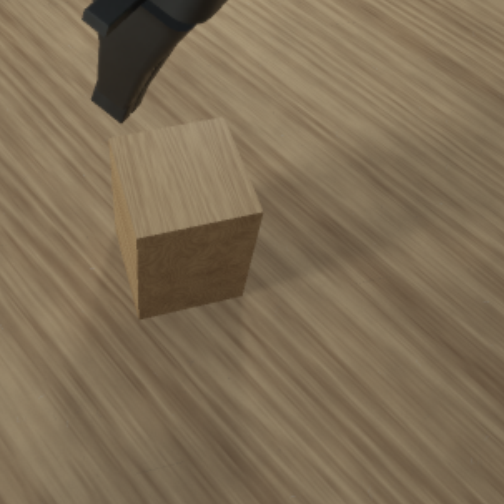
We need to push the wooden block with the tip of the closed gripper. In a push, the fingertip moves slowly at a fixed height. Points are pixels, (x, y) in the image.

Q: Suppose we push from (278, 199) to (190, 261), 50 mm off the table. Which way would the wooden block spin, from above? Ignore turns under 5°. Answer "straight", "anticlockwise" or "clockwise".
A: clockwise
